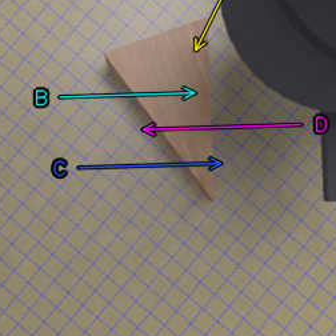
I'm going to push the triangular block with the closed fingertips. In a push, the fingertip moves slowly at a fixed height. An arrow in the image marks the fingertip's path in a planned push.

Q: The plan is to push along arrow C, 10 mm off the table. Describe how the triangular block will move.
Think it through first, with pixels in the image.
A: The push goes from (78, 167) to (220, 163).
In the image, it goes mostly right.
The center of mass is at (173, 93).
The push's line passes below the center of mass.
Pushing right, below the center of mass, turns it counterclockwise.
Answer: It slides, and turns counterclockwise by about 30° (seen from above).
